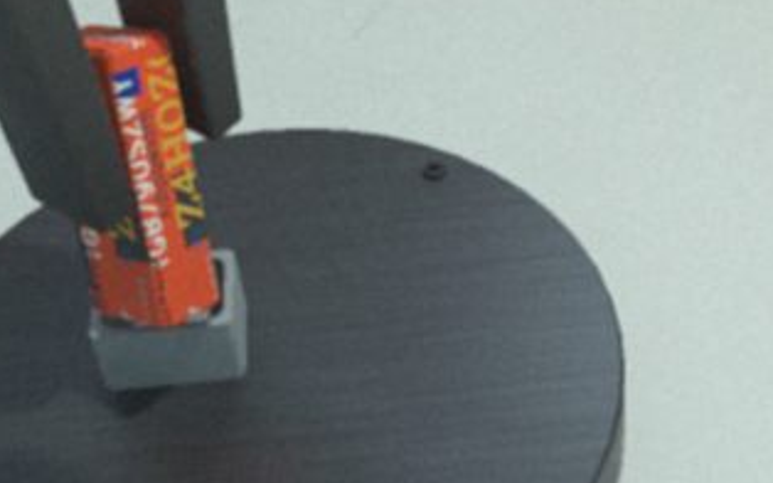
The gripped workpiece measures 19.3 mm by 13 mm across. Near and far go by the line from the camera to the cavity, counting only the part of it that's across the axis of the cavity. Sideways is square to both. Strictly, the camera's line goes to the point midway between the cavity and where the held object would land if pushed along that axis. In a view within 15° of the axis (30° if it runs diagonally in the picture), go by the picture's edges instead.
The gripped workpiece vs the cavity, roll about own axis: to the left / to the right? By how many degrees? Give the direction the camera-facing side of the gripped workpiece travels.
40 degrees left

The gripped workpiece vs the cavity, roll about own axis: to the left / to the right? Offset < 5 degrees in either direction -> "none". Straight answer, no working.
Left

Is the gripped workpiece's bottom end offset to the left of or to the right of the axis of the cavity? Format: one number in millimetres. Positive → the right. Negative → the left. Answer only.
-1.6

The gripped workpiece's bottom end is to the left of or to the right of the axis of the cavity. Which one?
Left

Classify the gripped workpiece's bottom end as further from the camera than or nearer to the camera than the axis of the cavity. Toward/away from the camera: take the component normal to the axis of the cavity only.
Nearer

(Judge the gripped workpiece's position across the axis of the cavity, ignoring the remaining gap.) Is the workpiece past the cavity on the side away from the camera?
No

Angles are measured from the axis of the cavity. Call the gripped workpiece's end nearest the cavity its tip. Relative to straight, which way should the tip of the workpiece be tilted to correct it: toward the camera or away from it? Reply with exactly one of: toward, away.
away

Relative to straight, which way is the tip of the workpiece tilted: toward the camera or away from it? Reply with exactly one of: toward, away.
toward

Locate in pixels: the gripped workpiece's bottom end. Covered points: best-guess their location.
(157, 308)

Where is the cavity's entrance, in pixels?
(163, 292)

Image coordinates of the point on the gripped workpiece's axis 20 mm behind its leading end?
(134, 200)

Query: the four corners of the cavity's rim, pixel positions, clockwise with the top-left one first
(104, 267), (225, 256), (223, 317), (98, 330)

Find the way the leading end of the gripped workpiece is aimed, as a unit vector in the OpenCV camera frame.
[0.10, 0.91, 0.39]

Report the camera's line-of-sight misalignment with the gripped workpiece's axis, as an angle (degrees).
68

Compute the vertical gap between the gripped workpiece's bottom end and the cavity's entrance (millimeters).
4.0

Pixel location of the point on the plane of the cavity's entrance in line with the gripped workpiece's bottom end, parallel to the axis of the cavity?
(162, 324)

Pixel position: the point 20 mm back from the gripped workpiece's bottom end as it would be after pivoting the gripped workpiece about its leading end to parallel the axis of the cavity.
(133, 225)
